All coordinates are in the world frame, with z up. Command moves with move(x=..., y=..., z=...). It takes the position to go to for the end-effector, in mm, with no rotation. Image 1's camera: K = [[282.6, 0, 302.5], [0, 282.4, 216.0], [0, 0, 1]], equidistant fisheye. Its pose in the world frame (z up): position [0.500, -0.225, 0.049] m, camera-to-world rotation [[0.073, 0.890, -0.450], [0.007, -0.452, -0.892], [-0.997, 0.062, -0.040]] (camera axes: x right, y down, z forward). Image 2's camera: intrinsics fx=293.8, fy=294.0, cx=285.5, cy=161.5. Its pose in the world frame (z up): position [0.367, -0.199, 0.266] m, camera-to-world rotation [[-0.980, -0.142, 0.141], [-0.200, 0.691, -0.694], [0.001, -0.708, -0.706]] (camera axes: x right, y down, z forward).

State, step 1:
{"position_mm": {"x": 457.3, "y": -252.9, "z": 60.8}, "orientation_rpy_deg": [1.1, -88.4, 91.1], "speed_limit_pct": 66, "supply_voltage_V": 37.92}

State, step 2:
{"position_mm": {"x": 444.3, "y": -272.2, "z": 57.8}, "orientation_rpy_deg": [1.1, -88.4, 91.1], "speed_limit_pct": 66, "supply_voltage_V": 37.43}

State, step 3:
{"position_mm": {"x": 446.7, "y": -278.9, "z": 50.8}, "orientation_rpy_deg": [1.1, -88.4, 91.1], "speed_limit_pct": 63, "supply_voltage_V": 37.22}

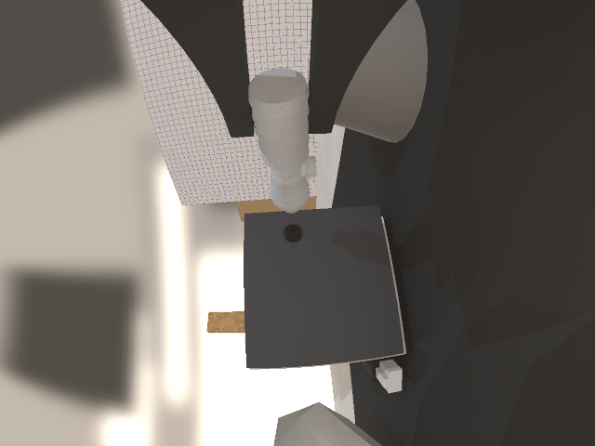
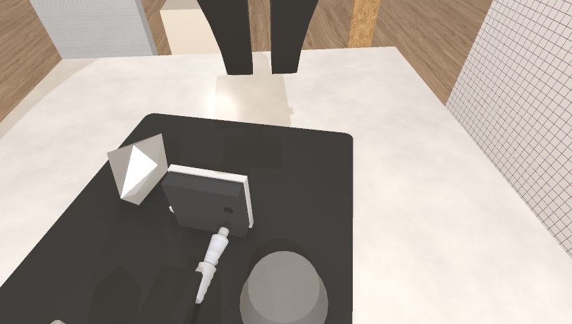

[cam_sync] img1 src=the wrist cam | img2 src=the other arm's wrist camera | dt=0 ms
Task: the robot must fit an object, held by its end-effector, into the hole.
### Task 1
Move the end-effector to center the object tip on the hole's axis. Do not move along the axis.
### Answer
move(x=450.5, y=-278.9, z=50.7)
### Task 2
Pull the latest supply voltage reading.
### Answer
37.22 V
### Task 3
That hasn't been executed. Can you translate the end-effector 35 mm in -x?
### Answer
move(x=411.7, y=-278.9, z=50.8)
